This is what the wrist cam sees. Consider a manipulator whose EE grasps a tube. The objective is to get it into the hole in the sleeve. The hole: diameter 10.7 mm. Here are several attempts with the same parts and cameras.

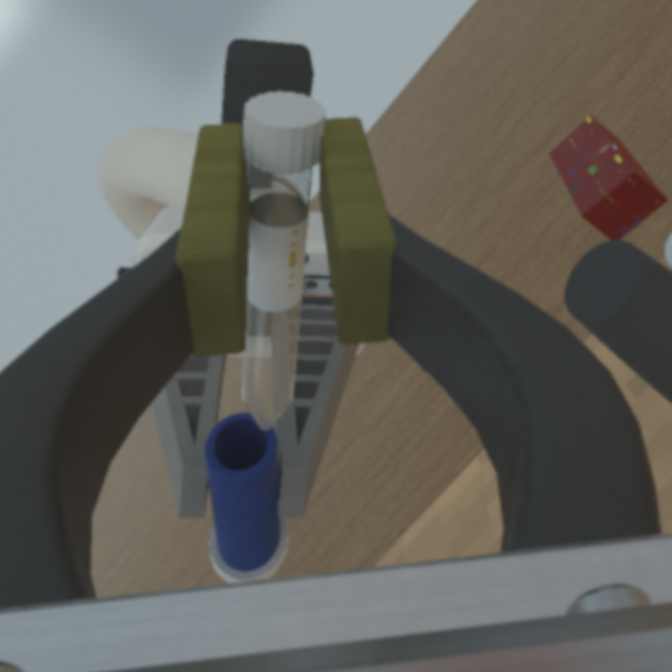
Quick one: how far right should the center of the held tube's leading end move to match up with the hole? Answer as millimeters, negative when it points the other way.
-5
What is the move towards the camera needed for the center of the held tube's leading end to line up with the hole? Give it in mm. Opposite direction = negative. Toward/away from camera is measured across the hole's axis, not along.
+2
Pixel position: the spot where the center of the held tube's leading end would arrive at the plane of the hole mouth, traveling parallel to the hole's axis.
(266, 431)

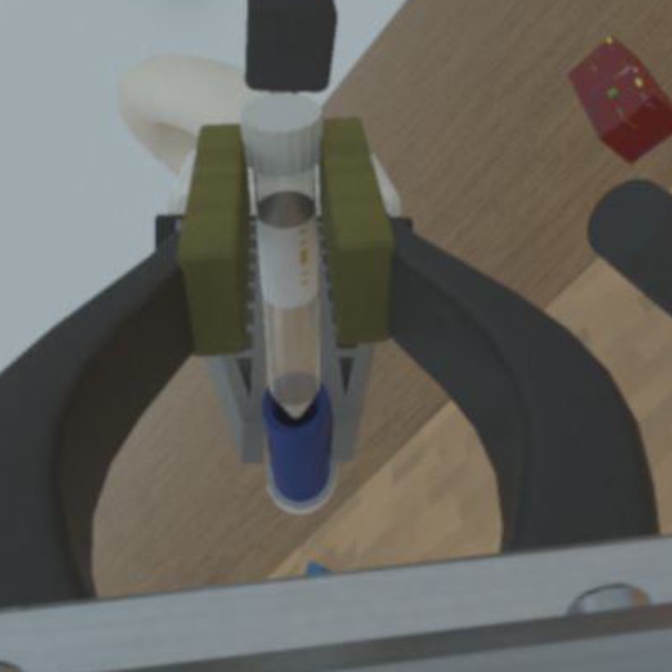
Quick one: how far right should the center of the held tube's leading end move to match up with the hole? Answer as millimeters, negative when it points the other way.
0
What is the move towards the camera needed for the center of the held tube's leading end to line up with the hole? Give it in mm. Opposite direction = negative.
-4
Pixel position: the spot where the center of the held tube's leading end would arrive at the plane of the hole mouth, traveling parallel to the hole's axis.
(297, 420)

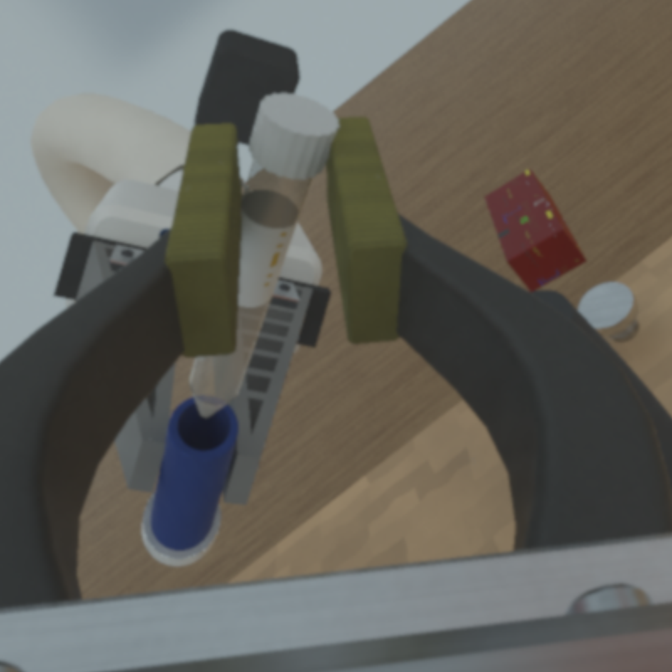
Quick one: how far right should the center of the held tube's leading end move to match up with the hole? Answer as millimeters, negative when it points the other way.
0
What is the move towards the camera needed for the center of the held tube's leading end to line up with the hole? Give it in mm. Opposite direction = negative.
0
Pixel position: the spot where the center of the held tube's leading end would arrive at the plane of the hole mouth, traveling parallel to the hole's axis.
(203, 423)

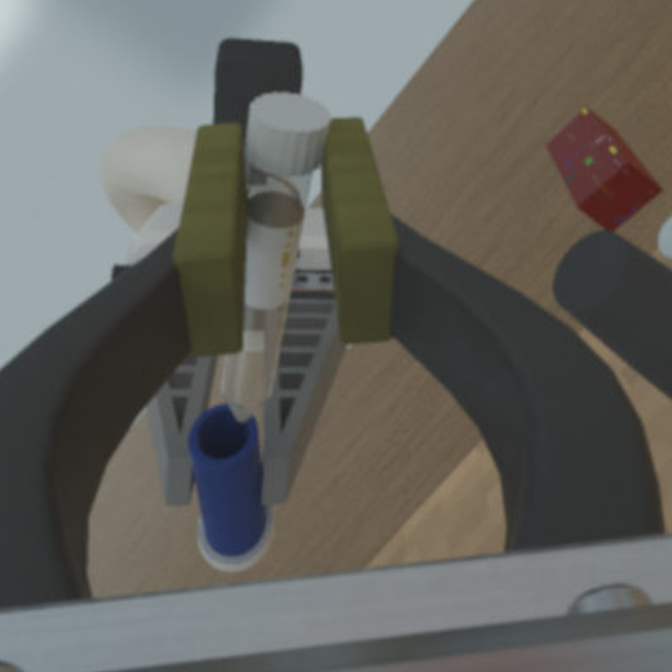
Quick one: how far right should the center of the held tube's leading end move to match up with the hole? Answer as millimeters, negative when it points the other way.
-4
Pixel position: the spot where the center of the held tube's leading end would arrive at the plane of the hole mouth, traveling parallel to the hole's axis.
(243, 430)

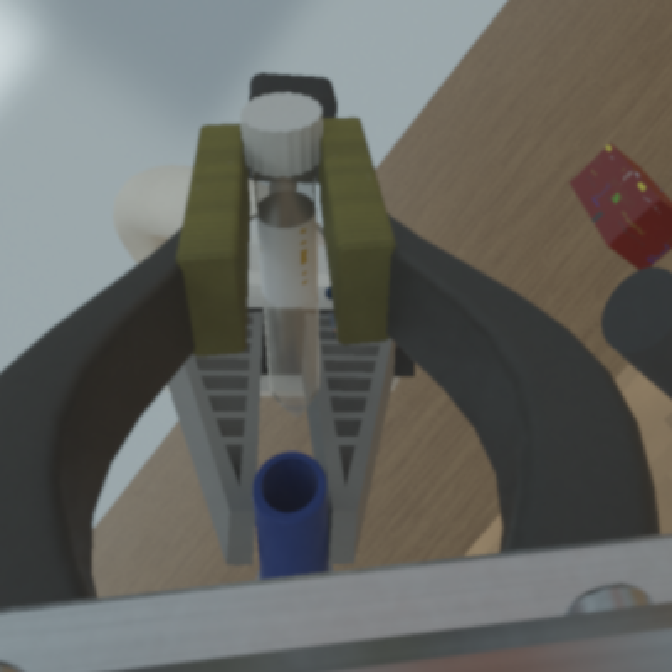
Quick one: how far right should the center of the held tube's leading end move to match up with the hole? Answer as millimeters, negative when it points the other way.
-2
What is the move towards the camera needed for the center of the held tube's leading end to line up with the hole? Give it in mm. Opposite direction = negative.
+11
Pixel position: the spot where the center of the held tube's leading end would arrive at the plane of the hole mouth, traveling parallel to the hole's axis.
(297, 430)

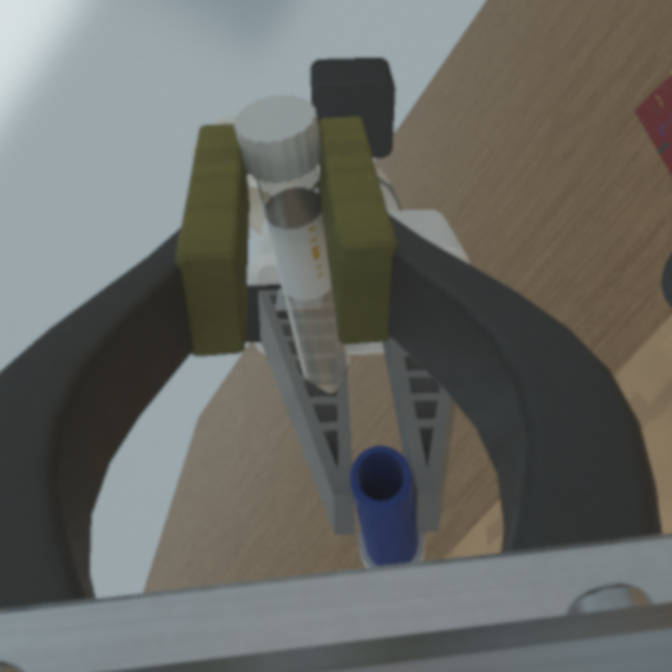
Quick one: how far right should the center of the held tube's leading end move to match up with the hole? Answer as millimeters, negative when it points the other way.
+7
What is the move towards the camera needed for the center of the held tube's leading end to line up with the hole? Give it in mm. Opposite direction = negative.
+5
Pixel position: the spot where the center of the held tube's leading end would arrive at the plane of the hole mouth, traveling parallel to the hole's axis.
(346, 458)

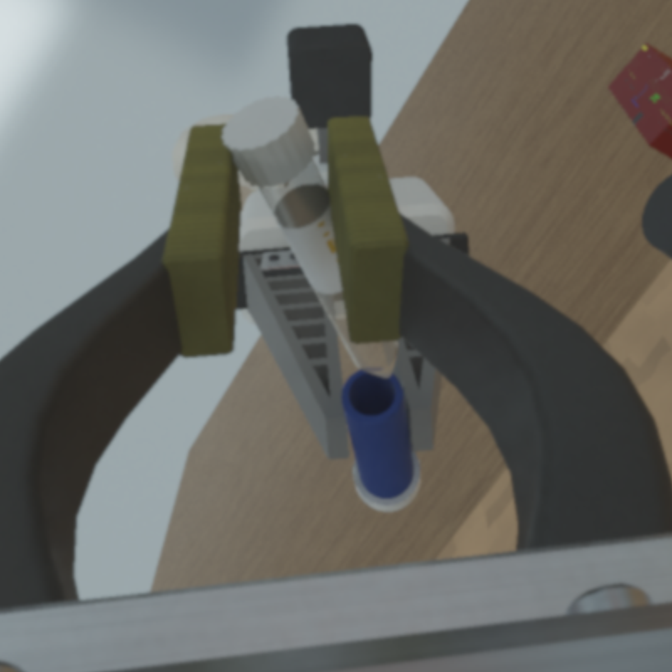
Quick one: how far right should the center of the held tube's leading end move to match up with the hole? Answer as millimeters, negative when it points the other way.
-4
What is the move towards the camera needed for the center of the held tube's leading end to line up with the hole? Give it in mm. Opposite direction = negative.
-4
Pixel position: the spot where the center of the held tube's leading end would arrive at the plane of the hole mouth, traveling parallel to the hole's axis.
(392, 407)

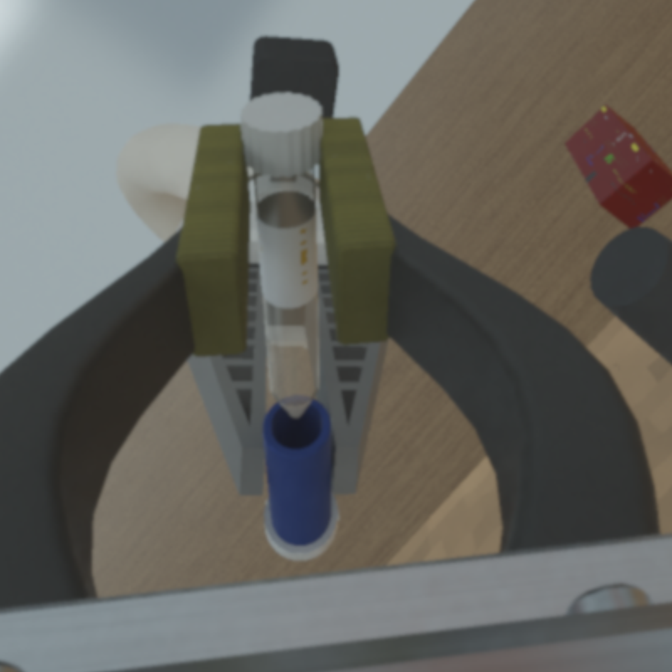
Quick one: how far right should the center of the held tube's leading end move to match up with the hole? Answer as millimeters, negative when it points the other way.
0
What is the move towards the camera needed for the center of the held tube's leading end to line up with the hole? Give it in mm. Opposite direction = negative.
0
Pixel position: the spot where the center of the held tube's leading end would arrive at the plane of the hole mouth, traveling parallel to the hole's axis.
(296, 424)
